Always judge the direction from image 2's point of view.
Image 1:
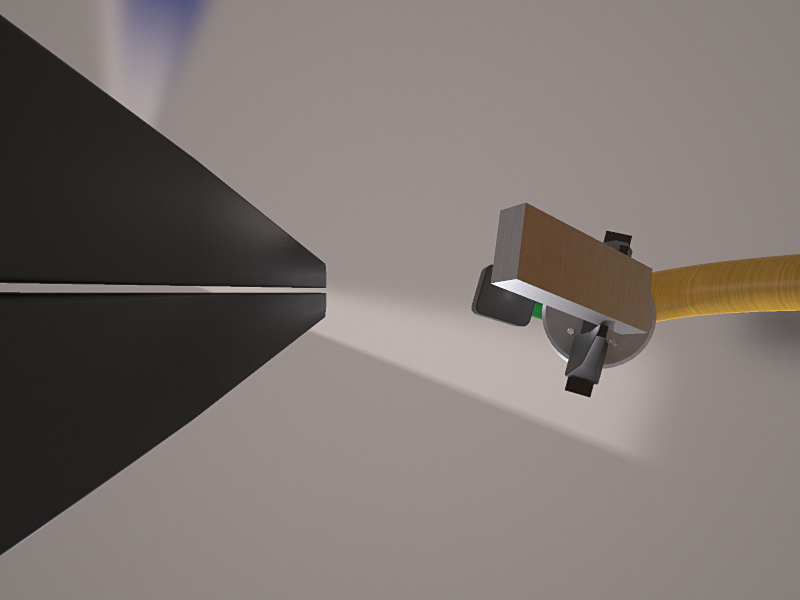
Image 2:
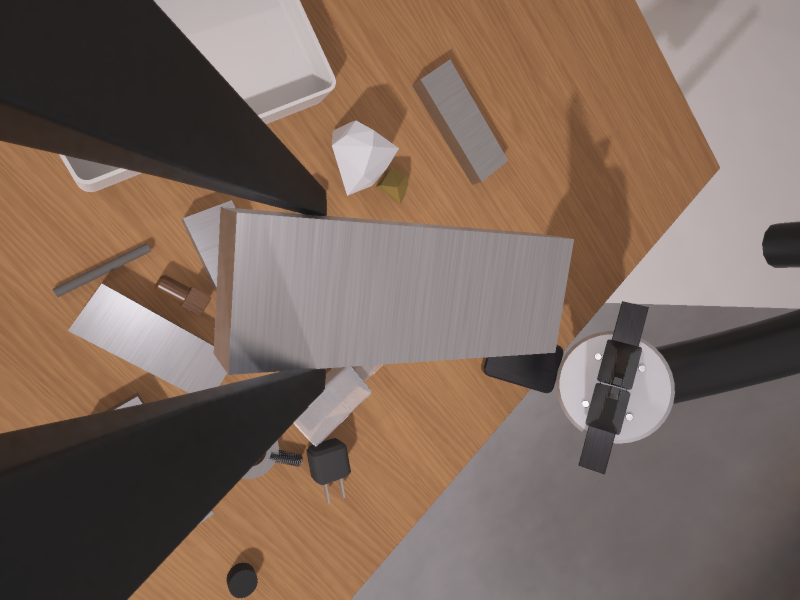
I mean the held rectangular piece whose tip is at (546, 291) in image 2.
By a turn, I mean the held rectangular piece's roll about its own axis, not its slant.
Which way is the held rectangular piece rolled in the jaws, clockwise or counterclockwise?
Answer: Clockwise
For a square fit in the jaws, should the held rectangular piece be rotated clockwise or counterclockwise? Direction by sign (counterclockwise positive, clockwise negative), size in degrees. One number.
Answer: 11.4
